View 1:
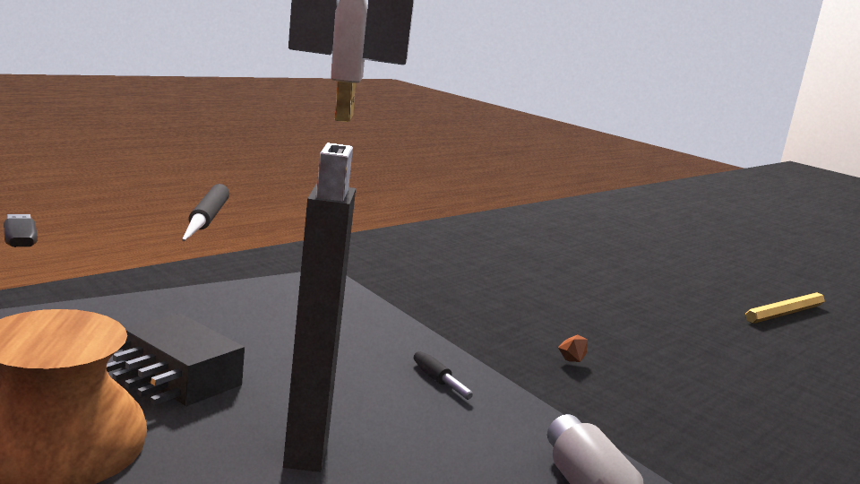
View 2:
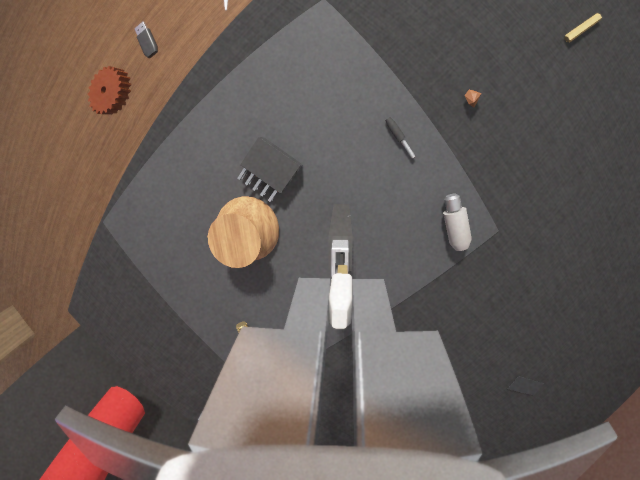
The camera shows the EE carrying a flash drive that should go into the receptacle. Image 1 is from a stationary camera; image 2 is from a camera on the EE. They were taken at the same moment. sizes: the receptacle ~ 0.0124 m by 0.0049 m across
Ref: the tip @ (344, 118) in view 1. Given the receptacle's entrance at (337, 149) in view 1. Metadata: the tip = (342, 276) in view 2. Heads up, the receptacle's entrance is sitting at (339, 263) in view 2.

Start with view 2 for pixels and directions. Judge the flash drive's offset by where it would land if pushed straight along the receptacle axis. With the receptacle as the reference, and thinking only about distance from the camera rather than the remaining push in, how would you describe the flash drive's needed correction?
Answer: Closer to the camera

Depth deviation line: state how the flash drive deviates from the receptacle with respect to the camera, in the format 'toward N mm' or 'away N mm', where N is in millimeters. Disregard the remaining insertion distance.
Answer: away 2.5 mm

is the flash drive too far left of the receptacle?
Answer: no

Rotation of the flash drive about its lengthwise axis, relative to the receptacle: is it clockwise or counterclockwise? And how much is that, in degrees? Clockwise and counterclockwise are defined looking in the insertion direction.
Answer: 0°

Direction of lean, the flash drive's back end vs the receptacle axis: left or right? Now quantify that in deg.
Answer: 1° left

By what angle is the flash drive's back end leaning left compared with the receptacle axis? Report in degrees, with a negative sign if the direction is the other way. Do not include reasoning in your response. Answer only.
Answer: 1

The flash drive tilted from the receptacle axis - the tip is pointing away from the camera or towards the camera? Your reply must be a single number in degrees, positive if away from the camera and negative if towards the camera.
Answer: -1
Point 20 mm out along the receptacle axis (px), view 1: (343, 85)
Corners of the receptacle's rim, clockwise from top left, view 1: (331, 144), (346, 146), (342, 154), (326, 151)
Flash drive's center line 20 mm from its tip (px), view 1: (349, 52)
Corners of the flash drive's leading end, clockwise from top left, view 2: (338, 264), (347, 264), (346, 287), (337, 287)
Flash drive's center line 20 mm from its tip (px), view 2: (341, 296)
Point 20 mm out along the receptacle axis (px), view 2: (339, 279)
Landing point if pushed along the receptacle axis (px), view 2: (342, 268)
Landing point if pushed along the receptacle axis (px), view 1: (340, 151)
